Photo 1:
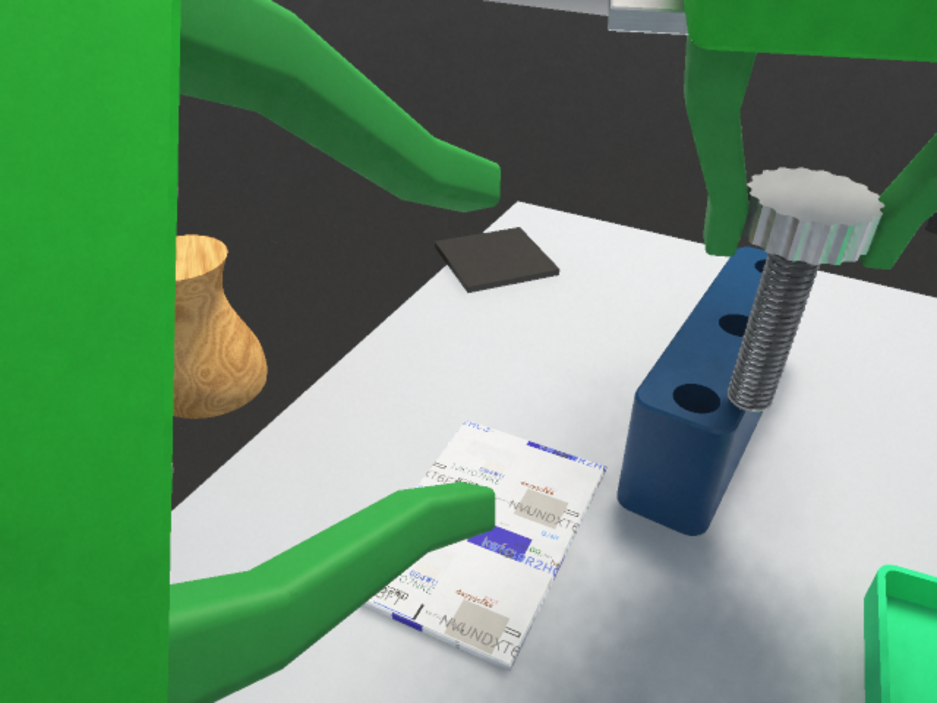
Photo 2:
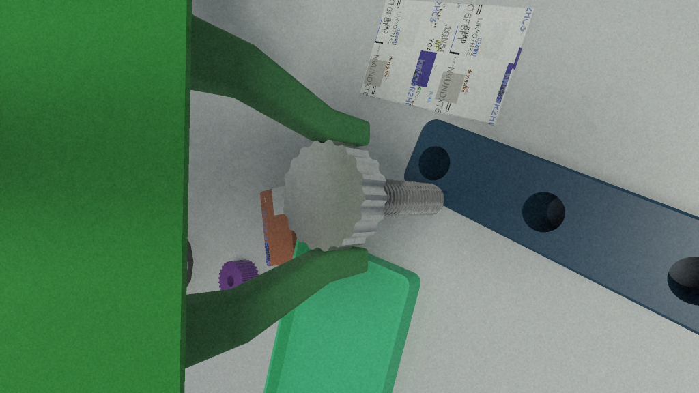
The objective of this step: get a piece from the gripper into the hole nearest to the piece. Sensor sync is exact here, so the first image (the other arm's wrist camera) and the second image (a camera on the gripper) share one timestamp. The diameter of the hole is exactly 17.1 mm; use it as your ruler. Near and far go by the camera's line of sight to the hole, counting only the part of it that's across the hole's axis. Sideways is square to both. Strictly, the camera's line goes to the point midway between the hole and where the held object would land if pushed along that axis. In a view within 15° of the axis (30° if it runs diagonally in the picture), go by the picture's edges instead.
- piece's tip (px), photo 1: (749, 398)
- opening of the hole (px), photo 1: (696, 398)
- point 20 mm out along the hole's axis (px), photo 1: (707, 354)
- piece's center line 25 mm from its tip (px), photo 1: (766, 343)
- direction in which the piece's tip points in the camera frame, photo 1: [-0.02, 0.79, 0.61]
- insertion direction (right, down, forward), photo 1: [-0.01, 0.81, 0.59]
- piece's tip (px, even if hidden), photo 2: (430, 199)
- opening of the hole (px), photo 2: (433, 163)
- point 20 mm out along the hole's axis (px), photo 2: (414, 159)
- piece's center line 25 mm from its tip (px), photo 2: (403, 198)
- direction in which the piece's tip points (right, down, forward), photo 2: [0.61, 0.02, 0.79]
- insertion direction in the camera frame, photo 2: [0.59, 0.03, 0.80]
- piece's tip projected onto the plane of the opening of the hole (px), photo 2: (432, 199)
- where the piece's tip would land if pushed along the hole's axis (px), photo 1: (747, 403)

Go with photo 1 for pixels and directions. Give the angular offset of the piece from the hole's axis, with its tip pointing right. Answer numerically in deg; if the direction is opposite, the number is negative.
-1.0

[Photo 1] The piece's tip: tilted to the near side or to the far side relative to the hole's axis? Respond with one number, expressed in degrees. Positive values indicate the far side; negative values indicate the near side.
1.2

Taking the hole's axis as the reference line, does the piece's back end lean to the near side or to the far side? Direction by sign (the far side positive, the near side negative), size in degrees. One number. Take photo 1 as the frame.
-1.2
